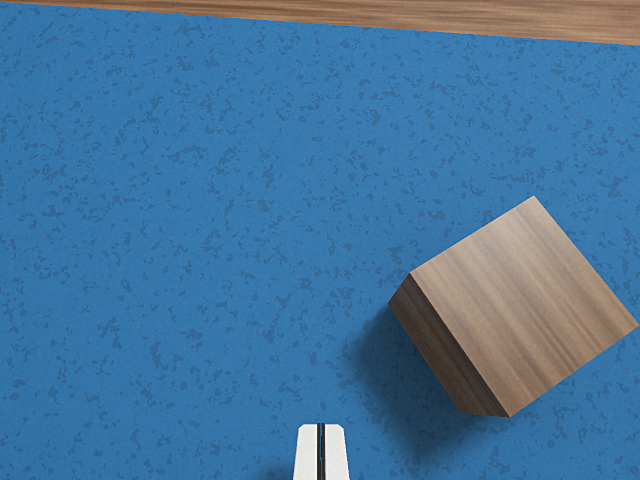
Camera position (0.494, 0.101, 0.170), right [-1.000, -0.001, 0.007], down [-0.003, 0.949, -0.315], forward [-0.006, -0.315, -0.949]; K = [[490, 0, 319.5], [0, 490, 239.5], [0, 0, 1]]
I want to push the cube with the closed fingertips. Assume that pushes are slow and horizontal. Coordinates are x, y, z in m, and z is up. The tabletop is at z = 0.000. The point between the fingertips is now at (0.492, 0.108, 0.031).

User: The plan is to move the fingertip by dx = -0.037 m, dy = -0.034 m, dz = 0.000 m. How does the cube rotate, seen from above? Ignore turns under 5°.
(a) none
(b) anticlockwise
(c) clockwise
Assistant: c
